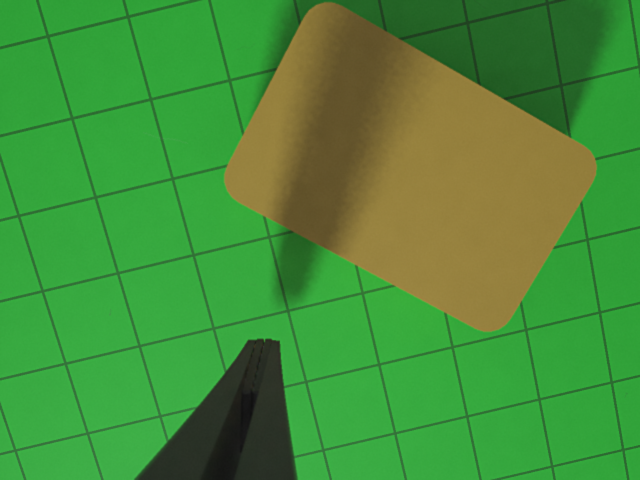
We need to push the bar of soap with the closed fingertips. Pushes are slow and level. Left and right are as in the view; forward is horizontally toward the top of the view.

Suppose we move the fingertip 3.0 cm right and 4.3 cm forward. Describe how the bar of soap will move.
It slides along with almost no turn.

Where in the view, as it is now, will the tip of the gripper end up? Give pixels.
[373, 208]

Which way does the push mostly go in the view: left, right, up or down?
up

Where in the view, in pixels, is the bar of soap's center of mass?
[403, 173]

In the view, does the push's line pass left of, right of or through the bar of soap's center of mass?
Through it

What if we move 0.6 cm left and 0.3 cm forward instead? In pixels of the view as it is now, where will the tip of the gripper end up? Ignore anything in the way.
[243, 353]

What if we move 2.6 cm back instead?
[265, 451]

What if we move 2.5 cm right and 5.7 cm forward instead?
[354, 155]

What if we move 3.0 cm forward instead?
[262, 257]

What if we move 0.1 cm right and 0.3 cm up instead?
[265, 367]
